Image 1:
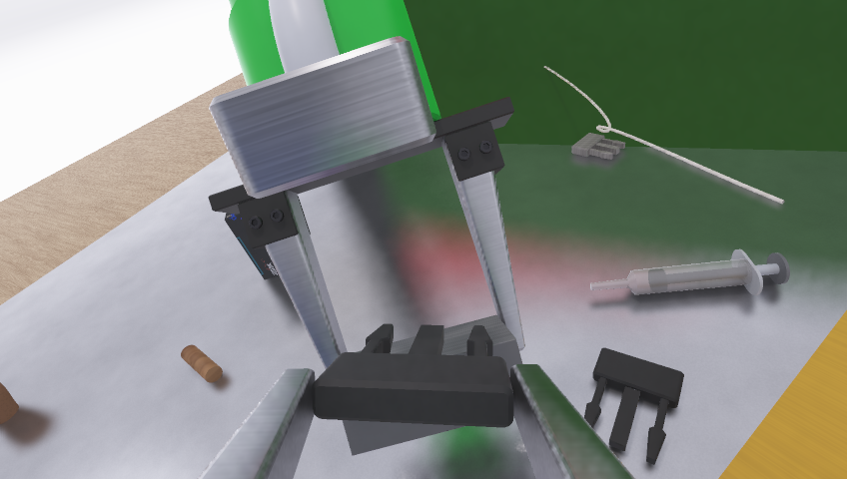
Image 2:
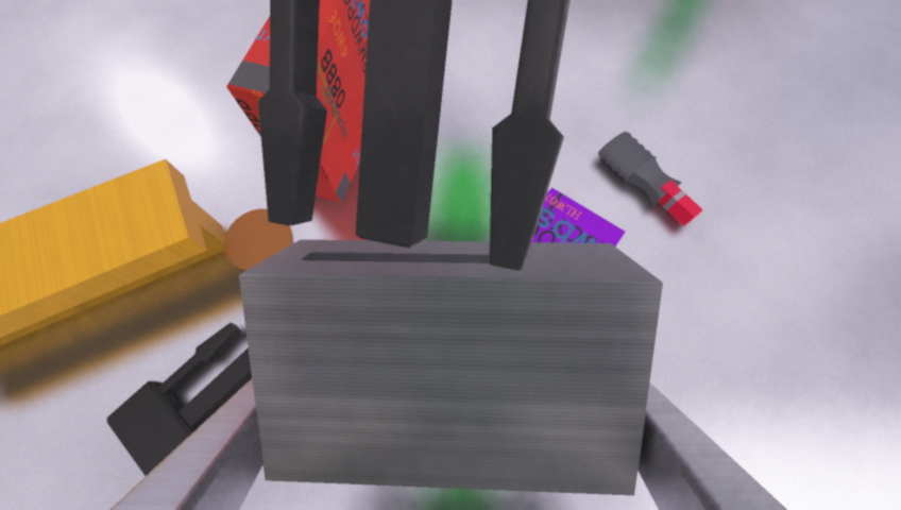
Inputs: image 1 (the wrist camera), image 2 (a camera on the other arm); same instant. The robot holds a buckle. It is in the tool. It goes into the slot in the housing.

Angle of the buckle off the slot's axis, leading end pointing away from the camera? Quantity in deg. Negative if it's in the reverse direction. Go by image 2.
+1
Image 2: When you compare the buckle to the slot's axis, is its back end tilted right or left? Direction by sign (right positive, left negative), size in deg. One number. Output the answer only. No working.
+6
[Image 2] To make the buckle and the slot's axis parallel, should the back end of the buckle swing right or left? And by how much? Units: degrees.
left, 6 degrees
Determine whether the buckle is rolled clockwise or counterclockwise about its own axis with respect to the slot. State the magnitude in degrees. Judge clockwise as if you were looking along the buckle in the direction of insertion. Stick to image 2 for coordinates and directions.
clockwise, 14 degrees
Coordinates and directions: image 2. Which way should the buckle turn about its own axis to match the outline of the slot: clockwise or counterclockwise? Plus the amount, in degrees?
counterclockwise, 14 degrees
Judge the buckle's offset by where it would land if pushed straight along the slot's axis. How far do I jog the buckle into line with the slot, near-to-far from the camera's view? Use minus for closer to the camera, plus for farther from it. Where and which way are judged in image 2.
+20.6 mm
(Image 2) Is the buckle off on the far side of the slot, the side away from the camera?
No
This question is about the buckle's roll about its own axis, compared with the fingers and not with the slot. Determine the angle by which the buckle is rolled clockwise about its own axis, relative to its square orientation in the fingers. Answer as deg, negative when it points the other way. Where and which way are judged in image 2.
0
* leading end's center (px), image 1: (432, 332)
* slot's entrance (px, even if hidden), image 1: (453, 389)
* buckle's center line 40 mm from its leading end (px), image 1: (413, 390)
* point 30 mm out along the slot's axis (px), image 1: (462, 438)
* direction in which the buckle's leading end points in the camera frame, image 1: [0.12, -0.07, 0.99]
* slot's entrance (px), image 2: (408, 257)
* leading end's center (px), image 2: (391, 240)
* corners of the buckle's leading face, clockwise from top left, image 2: (265, 221), (291, 216), (526, 260), (520, 271)
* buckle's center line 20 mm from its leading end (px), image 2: (408, 46)
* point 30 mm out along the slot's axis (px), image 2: (403, 56)
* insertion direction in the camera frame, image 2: [0.00, 0.97, 0.26]
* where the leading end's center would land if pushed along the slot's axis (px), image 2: (394, 303)
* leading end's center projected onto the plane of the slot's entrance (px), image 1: (432, 326)
